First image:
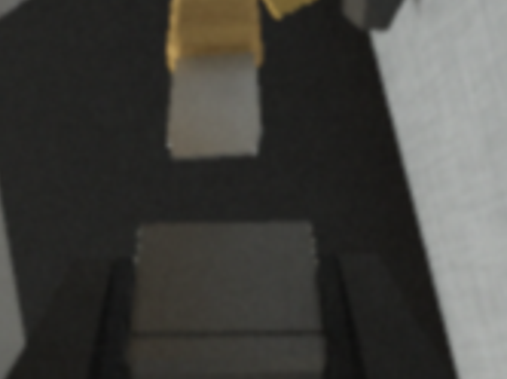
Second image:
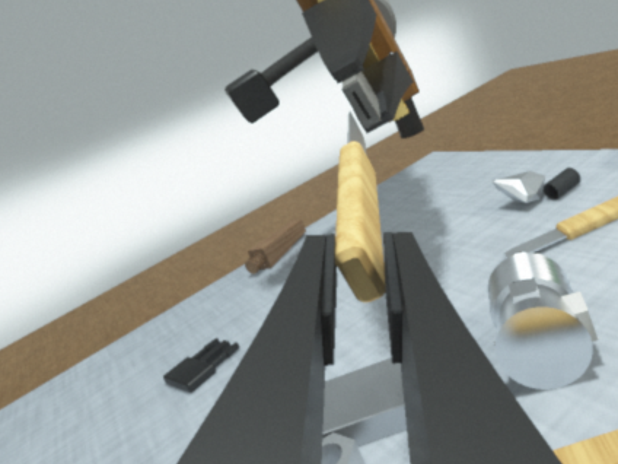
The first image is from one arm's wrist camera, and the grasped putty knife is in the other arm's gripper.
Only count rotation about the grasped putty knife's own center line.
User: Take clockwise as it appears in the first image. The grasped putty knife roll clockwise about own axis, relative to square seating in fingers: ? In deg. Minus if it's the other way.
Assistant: 25
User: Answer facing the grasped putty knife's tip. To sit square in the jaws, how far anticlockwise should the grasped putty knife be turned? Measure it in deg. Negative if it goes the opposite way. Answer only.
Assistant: 25
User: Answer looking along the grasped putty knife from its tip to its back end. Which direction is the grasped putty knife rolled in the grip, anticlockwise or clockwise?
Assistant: Clockwise
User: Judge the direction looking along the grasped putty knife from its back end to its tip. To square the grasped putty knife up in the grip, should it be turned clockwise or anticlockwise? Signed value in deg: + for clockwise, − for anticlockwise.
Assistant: 25
